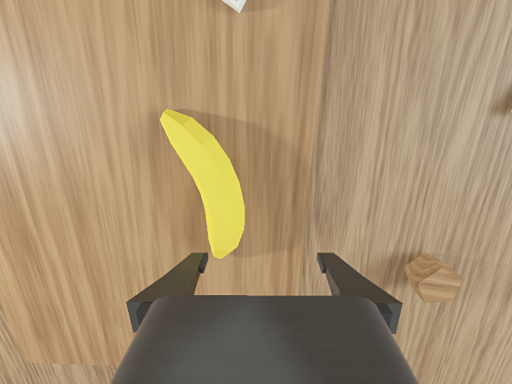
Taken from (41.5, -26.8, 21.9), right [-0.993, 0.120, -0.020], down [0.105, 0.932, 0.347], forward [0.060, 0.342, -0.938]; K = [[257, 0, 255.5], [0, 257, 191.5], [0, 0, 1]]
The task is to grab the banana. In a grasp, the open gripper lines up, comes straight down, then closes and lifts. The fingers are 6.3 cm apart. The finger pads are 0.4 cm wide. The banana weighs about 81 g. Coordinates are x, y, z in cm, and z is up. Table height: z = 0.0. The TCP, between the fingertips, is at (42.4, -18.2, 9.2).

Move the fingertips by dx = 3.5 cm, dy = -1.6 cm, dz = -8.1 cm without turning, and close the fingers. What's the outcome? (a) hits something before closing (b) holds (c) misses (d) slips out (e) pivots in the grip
b

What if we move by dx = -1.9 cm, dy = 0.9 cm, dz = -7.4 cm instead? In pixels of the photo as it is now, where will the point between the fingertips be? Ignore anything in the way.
(285, 212)
